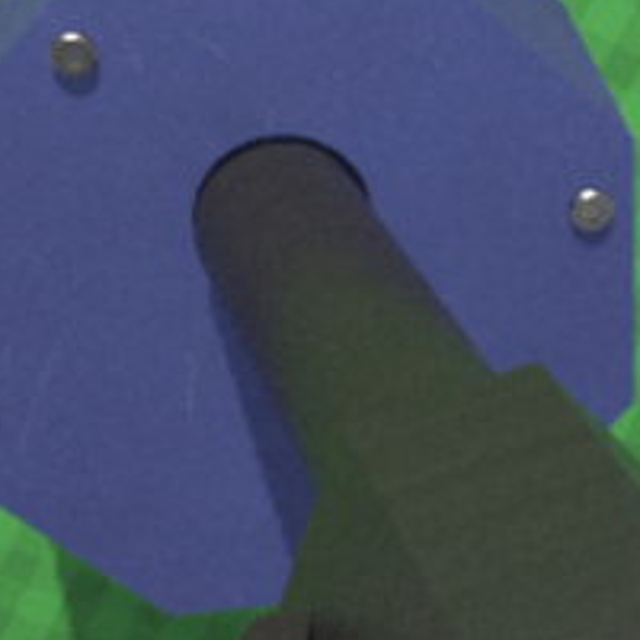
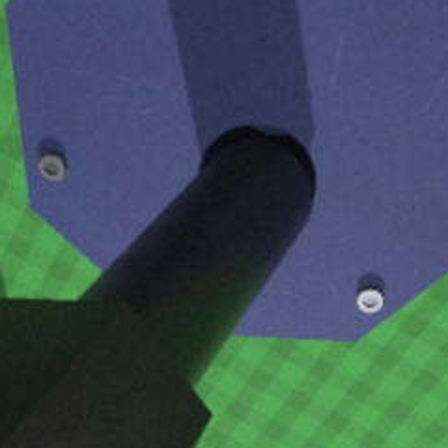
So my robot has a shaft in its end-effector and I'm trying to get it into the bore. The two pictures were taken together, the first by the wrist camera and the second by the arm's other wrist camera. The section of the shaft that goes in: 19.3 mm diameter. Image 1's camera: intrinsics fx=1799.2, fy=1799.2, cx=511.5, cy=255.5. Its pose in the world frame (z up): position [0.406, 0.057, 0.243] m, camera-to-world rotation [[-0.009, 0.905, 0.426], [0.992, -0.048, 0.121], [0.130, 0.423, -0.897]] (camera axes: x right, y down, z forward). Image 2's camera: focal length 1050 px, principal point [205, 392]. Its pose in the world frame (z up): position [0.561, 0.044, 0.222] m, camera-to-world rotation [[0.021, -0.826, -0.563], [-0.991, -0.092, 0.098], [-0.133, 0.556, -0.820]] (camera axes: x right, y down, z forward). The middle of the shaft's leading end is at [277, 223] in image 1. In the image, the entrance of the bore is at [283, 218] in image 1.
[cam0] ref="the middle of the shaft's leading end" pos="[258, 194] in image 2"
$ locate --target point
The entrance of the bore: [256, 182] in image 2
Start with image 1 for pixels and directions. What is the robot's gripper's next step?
Tilt the shaft's back end 13° left, pivoting on its tip. Move the shaft 0.6 mm right and 0.8 mm away from the camera. Then push it straight in.

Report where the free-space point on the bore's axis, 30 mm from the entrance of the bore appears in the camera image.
[288, 339]

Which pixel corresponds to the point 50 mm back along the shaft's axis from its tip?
[409, 438]

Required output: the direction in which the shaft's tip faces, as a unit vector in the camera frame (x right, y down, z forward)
[-0.35, -0.40, 0.85]

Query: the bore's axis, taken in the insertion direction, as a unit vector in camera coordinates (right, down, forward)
[-0.13, -0.42, 0.90]

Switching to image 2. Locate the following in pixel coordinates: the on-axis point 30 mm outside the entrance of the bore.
[237, 261]

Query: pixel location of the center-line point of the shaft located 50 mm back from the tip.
[141, 337]

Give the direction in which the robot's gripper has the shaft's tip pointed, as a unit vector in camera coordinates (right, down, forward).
[0.35, -0.53, 0.78]

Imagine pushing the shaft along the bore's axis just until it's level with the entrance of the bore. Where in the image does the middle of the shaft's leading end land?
[259, 186]

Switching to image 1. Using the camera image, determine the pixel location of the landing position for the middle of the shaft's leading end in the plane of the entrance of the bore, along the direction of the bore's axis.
[277, 211]

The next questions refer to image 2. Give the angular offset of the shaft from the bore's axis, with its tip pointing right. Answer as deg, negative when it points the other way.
13

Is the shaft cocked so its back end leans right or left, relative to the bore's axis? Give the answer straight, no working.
Left
